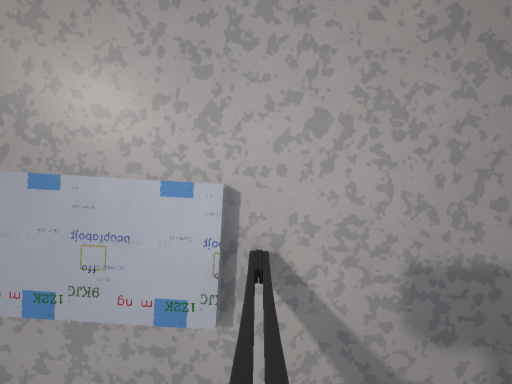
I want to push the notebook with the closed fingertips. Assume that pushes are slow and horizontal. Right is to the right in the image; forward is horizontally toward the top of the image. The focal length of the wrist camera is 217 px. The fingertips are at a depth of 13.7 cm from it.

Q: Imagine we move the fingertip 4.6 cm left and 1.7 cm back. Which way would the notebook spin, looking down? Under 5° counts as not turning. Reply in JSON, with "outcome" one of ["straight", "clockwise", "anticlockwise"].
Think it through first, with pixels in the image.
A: The push goes from (258, 256) to (186, 283).
In the image, it goes mostly left.
The center of mass is at (112, 247).
The push's line passes below the center of mass.
Pushing left, below the center of mass, turns it clockwise.
Answer: {"outcome": "clockwise"}
